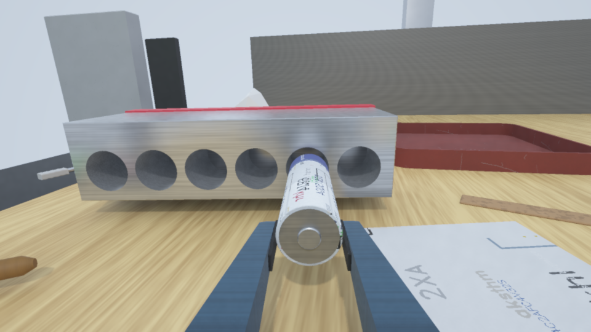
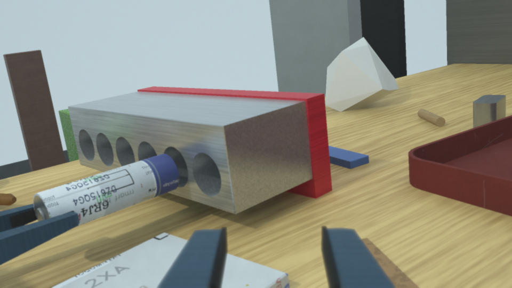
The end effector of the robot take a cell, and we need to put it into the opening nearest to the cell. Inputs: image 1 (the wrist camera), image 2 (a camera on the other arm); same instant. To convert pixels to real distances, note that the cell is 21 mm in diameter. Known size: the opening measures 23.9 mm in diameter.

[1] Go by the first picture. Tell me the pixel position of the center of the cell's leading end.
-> (308, 172)
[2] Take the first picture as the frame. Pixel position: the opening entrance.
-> (307, 168)
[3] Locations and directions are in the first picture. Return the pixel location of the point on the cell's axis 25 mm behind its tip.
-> (308, 188)
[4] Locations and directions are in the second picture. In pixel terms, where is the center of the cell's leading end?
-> (168, 171)
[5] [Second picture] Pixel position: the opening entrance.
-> (175, 167)
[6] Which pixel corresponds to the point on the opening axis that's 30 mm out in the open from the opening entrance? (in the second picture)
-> (127, 183)
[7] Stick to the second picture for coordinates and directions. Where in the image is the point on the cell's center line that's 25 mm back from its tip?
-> (128, 185)
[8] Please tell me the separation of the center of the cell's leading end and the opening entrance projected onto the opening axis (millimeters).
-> 5.2
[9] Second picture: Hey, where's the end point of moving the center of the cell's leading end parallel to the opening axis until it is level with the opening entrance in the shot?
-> (176, 169)
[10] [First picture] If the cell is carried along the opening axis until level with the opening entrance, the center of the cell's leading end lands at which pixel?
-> (308, 170)
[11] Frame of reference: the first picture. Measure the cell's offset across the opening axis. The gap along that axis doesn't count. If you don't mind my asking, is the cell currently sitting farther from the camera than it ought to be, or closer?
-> farther
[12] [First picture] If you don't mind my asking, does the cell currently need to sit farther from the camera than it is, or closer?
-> closer
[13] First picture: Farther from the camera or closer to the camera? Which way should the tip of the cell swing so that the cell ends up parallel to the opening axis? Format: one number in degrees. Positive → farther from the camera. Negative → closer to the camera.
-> 0
